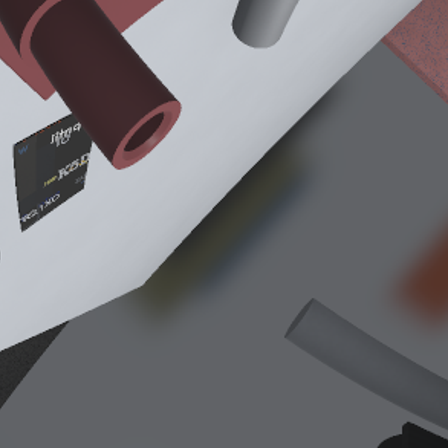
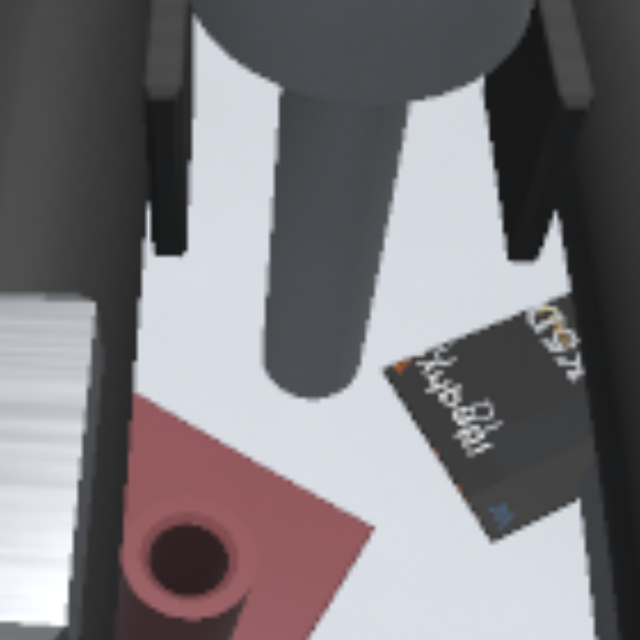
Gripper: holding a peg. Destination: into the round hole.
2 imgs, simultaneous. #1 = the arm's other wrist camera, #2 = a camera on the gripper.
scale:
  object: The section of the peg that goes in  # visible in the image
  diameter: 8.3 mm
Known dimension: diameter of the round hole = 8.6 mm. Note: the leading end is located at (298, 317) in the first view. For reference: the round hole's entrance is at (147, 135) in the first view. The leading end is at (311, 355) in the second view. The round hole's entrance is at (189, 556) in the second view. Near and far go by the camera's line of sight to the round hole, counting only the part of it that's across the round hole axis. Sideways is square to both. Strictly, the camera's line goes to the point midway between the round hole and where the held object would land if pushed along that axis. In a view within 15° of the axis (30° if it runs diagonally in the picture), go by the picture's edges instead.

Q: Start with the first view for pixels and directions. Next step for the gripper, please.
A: Swing the peg's rear end 4 degrees toward the bottom of the picture and 6 degrees to the far side, pivoting on its leading end. Move the peg 0.4 cm toward the top of the picture and 0.6 cm to the near side. Then slide it straight in.
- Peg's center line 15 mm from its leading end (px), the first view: (374, 366)
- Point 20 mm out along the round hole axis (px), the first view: (239, 231)
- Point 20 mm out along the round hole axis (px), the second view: (210, 470)
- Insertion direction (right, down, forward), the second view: [-0.10, 0.71, 0.69]
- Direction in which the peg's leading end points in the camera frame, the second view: [0.01, 0.68, 0.73]
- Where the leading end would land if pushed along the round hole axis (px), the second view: (251, 536)
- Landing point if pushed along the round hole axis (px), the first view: (136, 162)
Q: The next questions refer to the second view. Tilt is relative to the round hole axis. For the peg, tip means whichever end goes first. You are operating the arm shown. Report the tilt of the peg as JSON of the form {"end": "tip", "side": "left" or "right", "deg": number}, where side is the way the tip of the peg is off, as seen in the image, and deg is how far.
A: {"end": "tip", "side": "right", "deg": 5}
